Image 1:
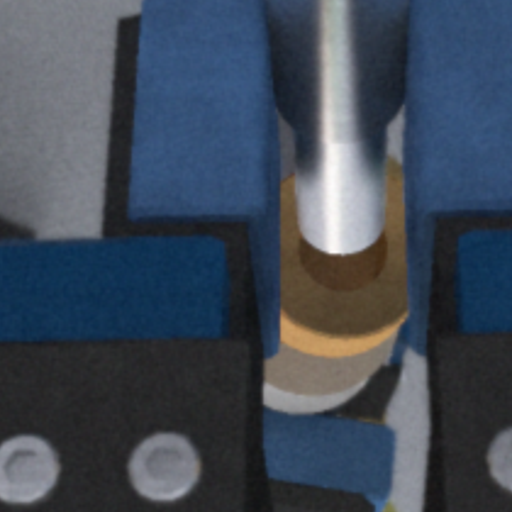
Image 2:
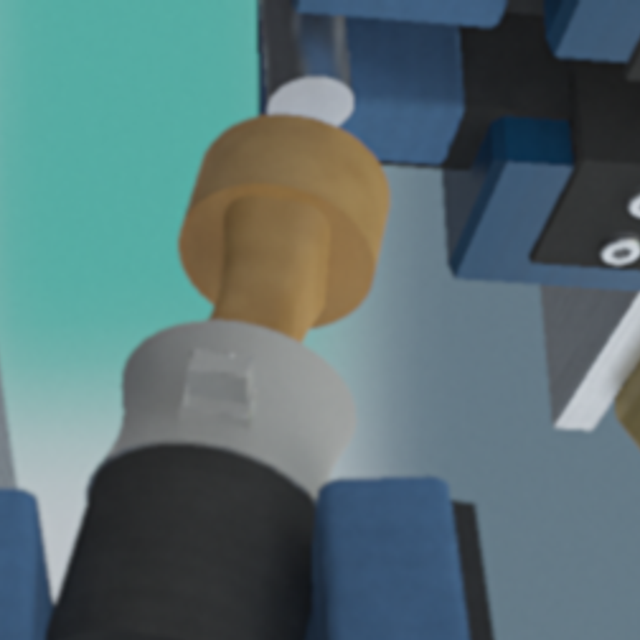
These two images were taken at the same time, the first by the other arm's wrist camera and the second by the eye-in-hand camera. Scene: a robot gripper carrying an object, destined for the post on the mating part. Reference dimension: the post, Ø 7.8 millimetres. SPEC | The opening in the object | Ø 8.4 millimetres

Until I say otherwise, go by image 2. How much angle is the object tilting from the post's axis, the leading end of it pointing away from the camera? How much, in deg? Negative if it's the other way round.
12
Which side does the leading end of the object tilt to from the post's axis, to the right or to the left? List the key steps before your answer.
Leading end at (294, 189)
30 mm back along its center line: (225, 451)
If it were straight, that would be at (319, 492)
The difference has a component of 88.4 px to the left
At about 12.47 px/mm, that's 88.4 / 12.47 = 7.1 mm
Its back end leans asin(7.1 / 30) = 14° that way, so its leading end points to the right
Answer: Right
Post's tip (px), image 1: (341, 215)
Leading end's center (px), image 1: (343, 247)
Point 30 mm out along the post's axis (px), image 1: (343, 369)
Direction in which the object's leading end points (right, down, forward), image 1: [0.13, -0.34, -0.93]
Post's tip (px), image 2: (310, 106)
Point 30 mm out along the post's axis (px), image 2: (336, 395)
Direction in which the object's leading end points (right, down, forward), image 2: [0.23, -0.82, 0.52]
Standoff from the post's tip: 9.0 mm
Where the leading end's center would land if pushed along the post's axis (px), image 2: (287, 107)
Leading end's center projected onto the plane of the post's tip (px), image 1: (342, 195)
